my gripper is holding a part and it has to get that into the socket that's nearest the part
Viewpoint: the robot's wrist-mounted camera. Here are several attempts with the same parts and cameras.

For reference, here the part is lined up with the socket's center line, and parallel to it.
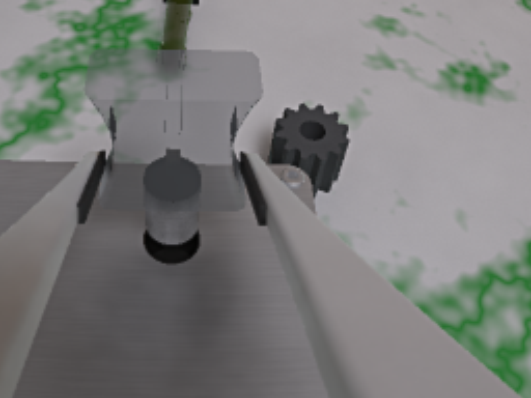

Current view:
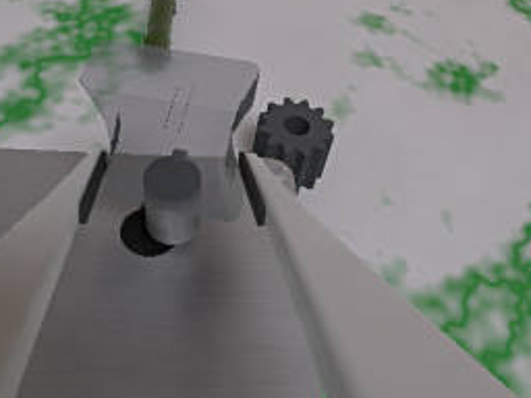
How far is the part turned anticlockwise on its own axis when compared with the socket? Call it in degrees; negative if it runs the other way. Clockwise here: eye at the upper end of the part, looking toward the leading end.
-13

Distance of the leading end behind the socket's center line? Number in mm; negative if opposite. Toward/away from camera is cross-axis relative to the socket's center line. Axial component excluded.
+1.2

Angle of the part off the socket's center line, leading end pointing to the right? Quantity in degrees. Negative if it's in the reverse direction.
+3

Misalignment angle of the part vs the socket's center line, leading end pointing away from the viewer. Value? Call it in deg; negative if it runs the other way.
0

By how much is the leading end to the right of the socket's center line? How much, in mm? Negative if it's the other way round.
+5.9
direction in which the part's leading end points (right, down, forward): [-0.02, 0.71, 0.70]

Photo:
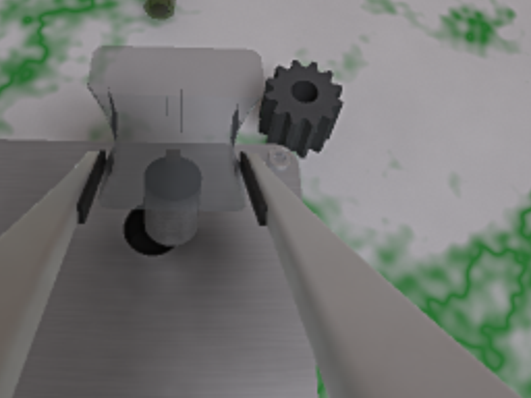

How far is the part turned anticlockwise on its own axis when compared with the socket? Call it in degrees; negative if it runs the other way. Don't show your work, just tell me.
0

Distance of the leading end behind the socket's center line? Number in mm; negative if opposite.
-0.4

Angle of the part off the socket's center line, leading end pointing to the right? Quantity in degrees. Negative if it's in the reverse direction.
-1

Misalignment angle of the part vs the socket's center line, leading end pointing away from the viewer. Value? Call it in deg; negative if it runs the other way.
-12

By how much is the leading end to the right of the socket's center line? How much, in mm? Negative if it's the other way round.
+4.7
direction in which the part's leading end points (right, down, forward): [-0.05, 0.73, 0.68]

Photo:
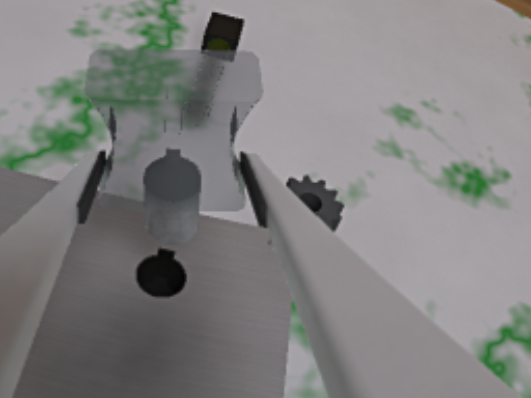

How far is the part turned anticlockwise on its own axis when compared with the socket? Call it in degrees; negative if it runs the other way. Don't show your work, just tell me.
+10

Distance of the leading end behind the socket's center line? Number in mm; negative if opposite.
-3.1

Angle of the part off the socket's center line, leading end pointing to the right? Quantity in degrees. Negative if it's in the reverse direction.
+6

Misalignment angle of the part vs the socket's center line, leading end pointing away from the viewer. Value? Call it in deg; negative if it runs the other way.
+3

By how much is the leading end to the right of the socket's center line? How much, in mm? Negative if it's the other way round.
0.0
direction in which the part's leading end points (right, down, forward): [-0.04, 0.71, 0.70]

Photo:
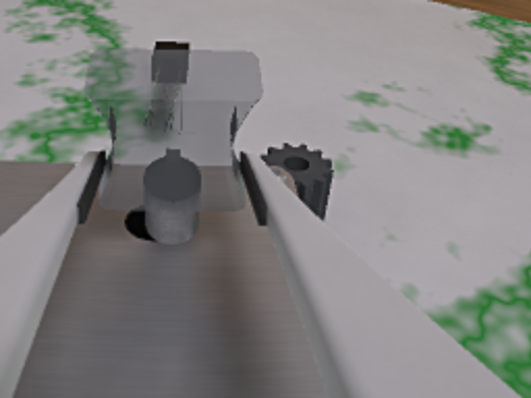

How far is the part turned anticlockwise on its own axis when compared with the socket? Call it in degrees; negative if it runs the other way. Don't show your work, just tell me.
0

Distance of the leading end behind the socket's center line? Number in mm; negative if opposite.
-3.4

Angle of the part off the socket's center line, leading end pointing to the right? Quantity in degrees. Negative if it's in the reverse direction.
0

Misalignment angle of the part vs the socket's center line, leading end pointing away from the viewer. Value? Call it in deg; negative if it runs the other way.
+16

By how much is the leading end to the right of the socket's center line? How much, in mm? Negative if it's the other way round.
+4.6
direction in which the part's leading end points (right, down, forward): [-0.04, 0.71, 0.70]

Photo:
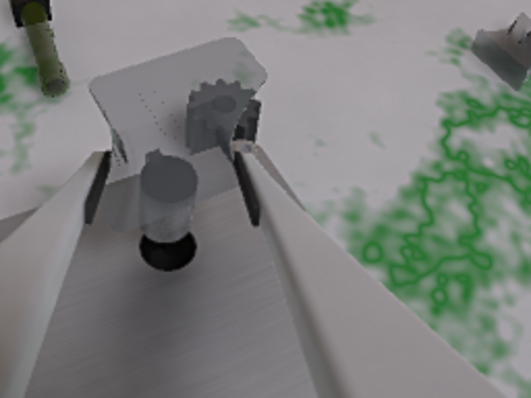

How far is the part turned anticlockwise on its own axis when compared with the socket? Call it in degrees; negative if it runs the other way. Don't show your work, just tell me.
+3

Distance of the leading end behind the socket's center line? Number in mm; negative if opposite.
+2.2

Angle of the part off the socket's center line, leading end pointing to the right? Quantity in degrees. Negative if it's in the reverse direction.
-3

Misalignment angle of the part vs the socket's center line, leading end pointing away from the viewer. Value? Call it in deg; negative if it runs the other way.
+2

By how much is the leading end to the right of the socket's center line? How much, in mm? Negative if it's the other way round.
-0.9
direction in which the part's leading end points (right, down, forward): [-0.10, 0.68, 0.73]

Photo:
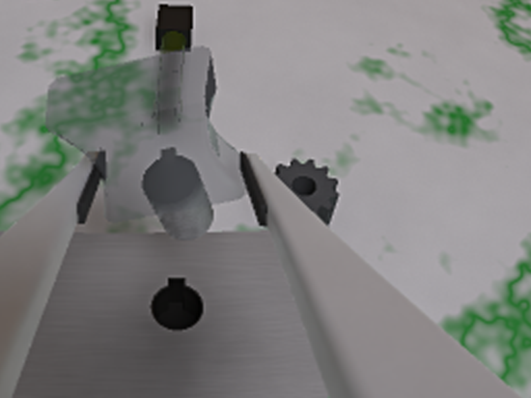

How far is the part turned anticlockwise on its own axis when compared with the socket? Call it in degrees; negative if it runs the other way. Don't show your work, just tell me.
+2

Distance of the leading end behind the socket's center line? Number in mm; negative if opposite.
+9.5

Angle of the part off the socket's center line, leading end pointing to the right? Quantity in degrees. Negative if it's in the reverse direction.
+14

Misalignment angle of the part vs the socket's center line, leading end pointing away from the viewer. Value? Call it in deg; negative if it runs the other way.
+5

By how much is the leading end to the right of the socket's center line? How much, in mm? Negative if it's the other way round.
+2.1
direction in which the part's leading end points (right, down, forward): [0.22, 0.64, 0.74]

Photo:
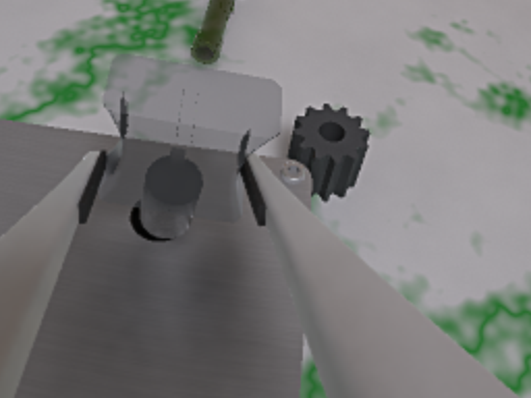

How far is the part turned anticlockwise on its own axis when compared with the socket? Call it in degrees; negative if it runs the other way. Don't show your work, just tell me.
+3

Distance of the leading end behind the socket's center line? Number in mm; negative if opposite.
-1.4

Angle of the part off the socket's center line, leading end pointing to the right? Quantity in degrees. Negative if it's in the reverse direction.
-6

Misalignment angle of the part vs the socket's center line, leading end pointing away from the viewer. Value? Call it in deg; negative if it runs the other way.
+8

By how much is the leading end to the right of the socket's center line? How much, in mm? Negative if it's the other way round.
+1.7
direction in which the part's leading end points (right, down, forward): [-0.15, 0.61, 0.78]
